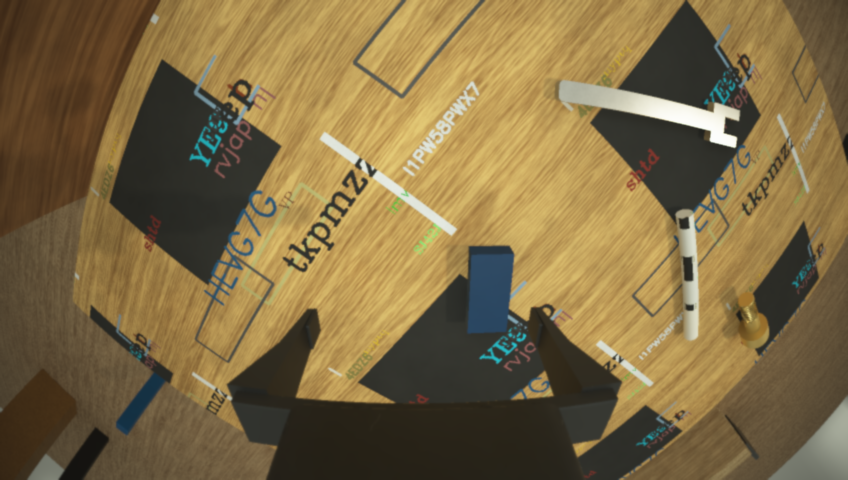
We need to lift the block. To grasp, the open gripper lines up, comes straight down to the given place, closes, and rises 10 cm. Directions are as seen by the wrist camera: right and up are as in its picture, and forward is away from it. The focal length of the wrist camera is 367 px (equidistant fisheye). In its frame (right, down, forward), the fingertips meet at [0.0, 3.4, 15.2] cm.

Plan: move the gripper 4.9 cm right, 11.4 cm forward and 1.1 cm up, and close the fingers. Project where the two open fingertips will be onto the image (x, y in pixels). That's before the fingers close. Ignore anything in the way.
[429, 272] and [549, 270]

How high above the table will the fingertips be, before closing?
1.0 cm

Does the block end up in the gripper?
Yes.

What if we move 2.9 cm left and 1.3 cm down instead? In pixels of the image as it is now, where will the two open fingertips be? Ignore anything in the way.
[260, 342] and [461, 348]

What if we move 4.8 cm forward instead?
[342, 301] and [505, 300]

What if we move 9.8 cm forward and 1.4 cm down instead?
[358, 308] and [489, 308]

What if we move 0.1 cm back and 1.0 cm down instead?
[319, 341] and [528, 339]

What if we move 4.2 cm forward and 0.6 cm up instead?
[340, 291] and [507, 290]

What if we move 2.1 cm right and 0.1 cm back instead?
[365, 321] and [572, 316]

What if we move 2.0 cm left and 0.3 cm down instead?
[277, 324] and [483, 327]

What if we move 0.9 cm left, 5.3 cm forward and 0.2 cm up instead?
[330, 296] and [488, 295]
